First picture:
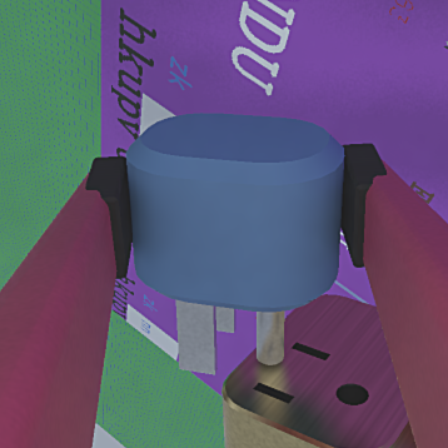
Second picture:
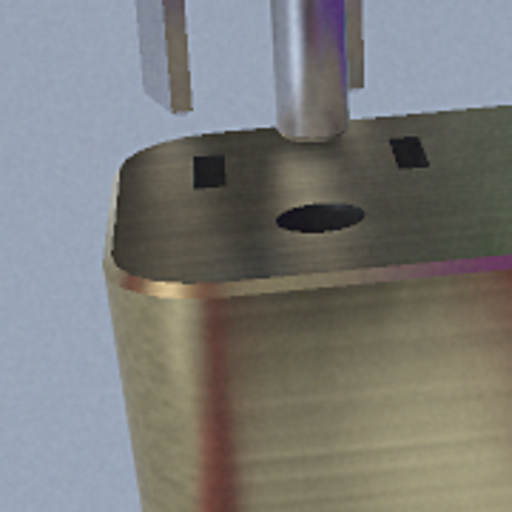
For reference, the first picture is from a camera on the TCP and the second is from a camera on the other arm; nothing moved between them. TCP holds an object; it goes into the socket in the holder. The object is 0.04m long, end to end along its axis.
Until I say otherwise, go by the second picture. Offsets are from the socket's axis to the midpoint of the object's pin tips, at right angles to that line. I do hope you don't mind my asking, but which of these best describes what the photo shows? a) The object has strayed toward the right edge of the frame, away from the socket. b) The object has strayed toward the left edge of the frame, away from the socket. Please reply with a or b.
b
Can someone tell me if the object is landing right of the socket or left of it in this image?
It's landing left of it.
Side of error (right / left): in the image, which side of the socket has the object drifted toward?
Left
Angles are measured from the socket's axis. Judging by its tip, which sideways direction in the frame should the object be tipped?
Right
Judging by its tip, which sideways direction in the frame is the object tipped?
Left
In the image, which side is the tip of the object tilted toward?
Left
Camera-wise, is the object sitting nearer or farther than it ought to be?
farther
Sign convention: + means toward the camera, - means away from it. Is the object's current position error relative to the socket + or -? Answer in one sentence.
The error is -.
